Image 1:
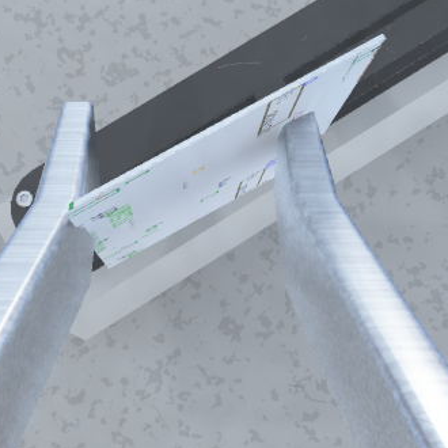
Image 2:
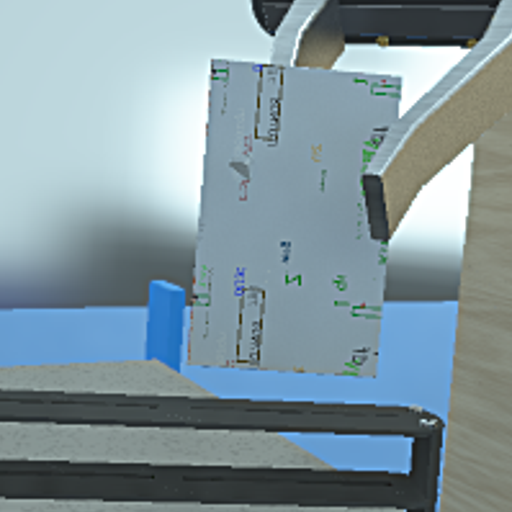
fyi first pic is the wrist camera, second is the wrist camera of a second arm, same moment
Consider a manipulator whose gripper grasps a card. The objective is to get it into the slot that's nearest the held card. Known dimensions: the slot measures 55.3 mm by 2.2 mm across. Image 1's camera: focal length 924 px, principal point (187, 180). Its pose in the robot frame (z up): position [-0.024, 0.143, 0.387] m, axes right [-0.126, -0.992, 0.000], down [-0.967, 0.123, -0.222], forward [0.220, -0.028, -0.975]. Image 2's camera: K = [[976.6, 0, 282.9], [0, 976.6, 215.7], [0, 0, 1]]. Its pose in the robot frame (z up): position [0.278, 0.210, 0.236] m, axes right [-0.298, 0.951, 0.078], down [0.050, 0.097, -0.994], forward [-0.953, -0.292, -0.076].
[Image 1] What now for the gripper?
Tilt the card's upper end 2° toward the top of the picture, pivoting on its bottom. Roll it 3° counterclockwise, as seen from its upper end. Shift the card 11.1 mm left and 15.3 mm toward the top of the picture. Then guide it straight in.

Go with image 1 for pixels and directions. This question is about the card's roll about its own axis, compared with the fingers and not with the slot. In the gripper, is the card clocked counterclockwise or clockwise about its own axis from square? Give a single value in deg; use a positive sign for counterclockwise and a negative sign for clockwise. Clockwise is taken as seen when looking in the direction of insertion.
29
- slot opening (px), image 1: (162, 155)
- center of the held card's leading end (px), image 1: (208, 211)
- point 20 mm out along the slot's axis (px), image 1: (160, 133)
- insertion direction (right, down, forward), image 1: [0.00, 0.22, 0.98]
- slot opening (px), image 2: (294, 411)
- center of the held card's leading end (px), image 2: (282, 371)
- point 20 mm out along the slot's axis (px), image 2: (300, 336)
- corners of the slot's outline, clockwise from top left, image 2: (190, 405), (393, 414), (395, 416), (190, 408)
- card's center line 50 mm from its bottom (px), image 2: (297, 195)
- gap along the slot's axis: 6.1 mm
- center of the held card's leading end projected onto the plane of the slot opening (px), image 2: (280, 392)
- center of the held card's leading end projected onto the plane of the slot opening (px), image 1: (207, 216)
